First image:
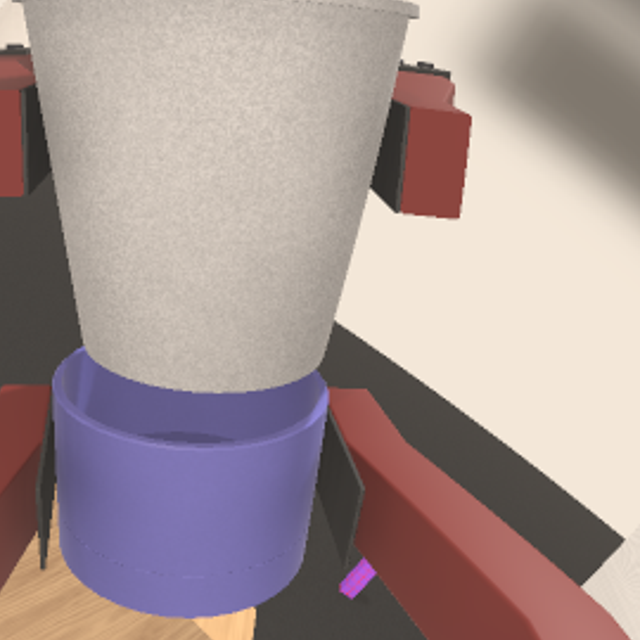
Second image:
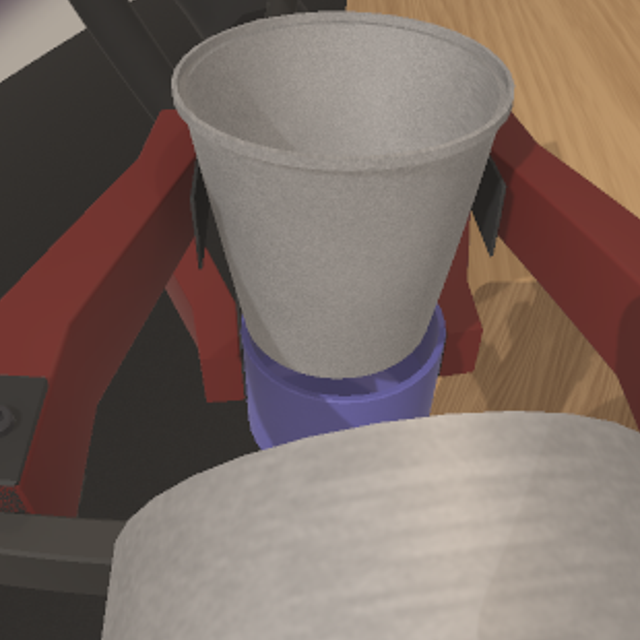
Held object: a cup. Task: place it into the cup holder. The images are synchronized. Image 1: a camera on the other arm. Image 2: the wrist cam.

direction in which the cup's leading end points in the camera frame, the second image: [0.04, 0.85, 0.52]
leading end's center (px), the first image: (203, 338)
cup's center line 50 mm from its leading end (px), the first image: (214, 58)
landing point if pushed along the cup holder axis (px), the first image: (202, 373)
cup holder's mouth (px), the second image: (343, 321)
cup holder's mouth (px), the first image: (191, 378)
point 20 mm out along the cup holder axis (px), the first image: (195, 274)
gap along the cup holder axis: 7 mm
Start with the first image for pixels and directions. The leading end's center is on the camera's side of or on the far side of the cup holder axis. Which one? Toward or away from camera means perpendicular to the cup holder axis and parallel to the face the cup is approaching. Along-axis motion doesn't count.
far side
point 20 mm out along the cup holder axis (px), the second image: (346, 260)
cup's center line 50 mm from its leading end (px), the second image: (342, 122)
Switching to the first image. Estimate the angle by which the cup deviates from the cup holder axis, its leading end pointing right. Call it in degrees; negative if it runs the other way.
0
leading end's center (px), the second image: (337, 308)
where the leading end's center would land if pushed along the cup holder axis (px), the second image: (336, 328)
